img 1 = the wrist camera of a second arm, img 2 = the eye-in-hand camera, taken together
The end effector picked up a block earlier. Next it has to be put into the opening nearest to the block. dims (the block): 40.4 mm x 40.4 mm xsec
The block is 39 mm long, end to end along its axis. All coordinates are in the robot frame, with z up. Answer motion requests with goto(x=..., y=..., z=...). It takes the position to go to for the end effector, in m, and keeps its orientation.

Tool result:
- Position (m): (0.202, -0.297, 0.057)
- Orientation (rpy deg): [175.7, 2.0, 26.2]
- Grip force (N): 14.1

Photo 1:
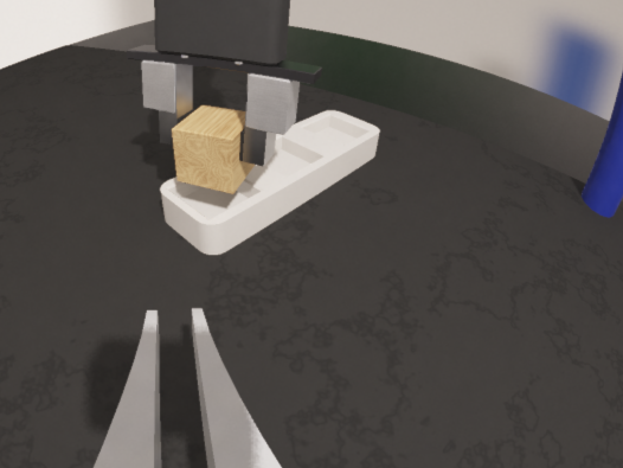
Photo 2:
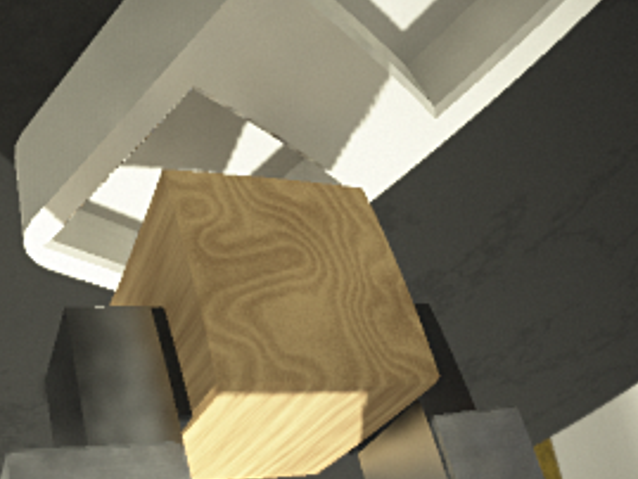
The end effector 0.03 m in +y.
goto(x=0.202, y=-0.267, z=0.057)

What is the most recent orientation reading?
[175.7, 2.0, 26.2]
